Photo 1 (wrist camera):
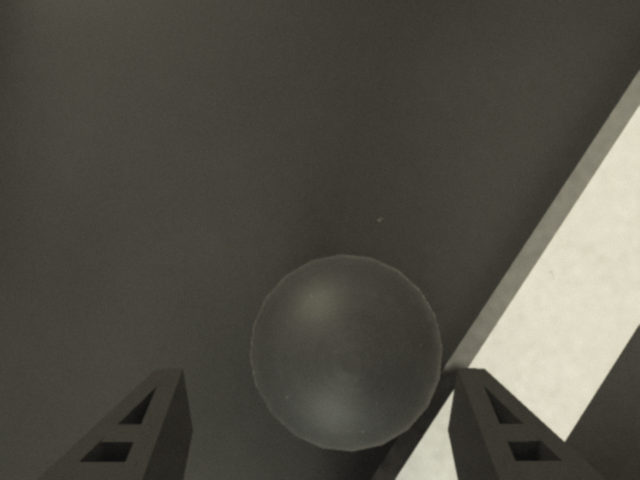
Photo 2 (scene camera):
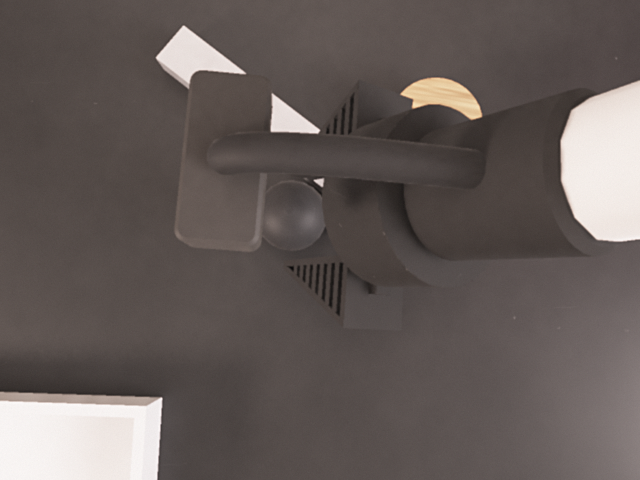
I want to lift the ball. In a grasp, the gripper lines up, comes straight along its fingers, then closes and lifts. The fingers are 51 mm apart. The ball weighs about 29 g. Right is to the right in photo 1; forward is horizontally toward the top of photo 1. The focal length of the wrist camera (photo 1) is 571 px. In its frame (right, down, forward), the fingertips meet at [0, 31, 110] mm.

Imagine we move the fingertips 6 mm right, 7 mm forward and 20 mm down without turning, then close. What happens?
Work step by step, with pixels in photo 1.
Open fingertips: [232, 354] and [456, 353]
Their height above the table: 29 mm
Way in: clear.
The fingers overlap it by 17 mm from their tips.
Width at the pads: 43 mm
Once gripped, the pads press on it about 15° from head-on.
Weight: about 29 g
Center of mass: [345, 349]
The pads can hold that.
Answer: It's held firmly, and lifts cleanly.
